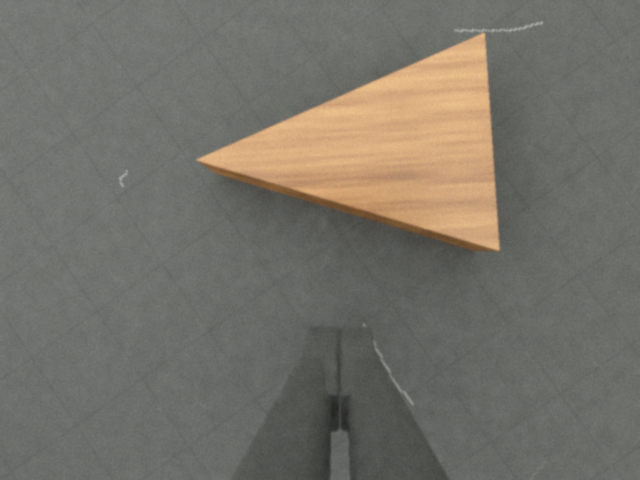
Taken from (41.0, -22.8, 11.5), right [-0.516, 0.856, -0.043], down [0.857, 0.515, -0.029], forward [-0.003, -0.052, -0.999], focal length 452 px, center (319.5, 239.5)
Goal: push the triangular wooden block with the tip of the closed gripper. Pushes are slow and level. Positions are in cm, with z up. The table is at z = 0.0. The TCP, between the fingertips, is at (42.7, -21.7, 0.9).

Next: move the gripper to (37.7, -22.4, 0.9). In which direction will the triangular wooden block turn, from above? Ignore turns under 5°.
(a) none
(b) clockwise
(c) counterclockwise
c

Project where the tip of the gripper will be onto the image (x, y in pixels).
(422, 143)

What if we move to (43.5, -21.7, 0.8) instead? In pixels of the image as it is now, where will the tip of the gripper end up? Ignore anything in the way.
(323, 368)
